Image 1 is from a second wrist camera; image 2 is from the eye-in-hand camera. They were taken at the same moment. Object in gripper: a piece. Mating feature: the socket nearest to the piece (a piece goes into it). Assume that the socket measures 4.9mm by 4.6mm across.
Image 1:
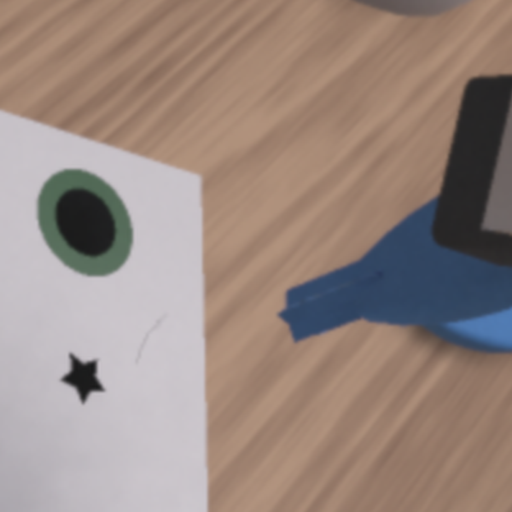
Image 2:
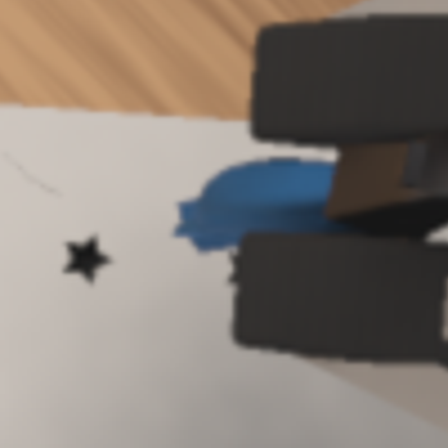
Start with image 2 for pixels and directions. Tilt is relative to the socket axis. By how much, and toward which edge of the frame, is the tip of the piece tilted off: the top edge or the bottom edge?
5° toward the bottom edge

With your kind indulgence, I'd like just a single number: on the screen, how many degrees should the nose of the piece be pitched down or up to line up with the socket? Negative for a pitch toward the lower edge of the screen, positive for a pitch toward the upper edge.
+5°

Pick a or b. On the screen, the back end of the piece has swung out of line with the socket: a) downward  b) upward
b

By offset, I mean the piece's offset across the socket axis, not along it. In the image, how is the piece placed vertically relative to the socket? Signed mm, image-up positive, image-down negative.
+3.6 mm

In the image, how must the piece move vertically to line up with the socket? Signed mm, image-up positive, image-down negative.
-3.6 mm

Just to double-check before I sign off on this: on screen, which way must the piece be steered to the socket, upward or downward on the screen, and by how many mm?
Downward, 3.6 mm

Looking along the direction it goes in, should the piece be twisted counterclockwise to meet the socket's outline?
Yes.

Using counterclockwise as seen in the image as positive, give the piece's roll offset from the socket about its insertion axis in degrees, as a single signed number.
-9

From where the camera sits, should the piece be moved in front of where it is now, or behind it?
in front

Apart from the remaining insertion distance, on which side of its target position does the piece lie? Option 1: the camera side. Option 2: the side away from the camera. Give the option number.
2
